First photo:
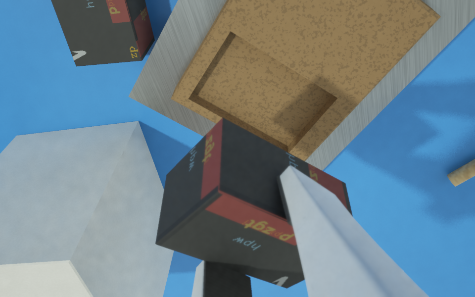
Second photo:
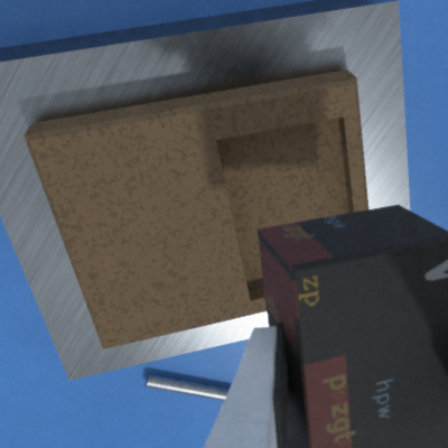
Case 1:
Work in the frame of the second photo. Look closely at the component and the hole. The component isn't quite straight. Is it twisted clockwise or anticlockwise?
clockwise

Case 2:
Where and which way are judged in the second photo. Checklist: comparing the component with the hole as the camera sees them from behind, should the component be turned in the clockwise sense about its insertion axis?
No

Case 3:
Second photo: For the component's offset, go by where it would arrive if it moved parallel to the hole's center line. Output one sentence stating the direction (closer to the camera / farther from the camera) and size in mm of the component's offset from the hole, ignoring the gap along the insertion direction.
The component is 1.1 mm farther from the camera.

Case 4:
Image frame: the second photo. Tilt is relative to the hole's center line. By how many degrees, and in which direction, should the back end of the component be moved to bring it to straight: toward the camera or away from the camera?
6.9°, away from the camera

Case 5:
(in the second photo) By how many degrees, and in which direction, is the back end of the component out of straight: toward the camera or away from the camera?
6.9°, toward the camera

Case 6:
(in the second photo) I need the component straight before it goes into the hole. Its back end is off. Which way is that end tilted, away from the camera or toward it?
Toward the camera.

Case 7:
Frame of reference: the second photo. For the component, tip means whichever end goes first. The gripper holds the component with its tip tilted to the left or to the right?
The tip is tilted to the left.

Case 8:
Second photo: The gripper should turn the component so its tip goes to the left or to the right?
So the tip goes to the right.

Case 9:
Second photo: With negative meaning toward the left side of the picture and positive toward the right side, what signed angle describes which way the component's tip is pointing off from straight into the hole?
-9.8°
